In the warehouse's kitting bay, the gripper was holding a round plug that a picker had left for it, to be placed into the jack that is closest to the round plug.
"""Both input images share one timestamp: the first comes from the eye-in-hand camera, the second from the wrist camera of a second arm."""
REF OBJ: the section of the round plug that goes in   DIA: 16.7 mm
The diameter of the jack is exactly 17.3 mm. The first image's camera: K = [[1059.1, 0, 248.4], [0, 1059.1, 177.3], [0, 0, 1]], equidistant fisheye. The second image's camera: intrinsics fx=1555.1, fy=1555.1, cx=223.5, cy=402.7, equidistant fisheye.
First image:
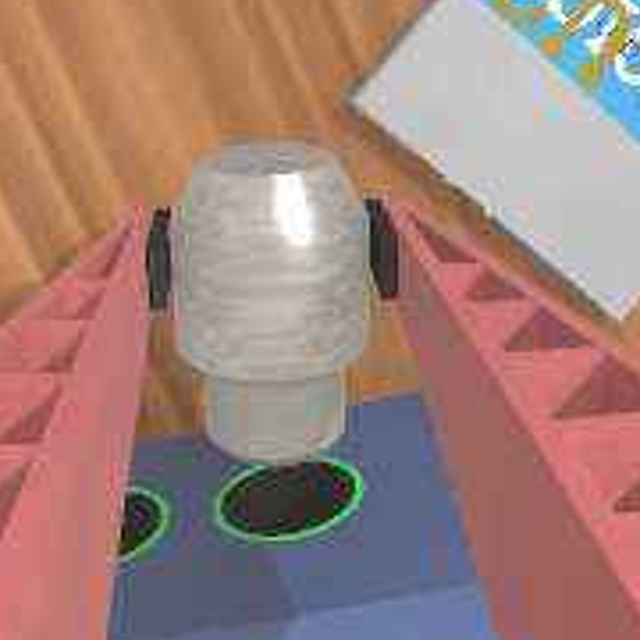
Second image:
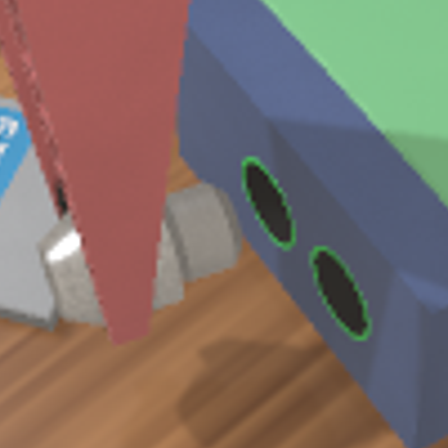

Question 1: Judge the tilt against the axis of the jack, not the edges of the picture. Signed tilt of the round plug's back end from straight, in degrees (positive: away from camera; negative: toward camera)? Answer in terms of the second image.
+5°
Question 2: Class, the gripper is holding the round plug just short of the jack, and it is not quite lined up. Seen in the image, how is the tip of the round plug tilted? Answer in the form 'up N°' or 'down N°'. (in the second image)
down 7°
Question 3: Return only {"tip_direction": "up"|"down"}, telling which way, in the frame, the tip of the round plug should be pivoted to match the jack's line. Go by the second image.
{"tip_direction": "up"}
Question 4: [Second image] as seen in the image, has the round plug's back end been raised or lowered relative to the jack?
it's been raised.
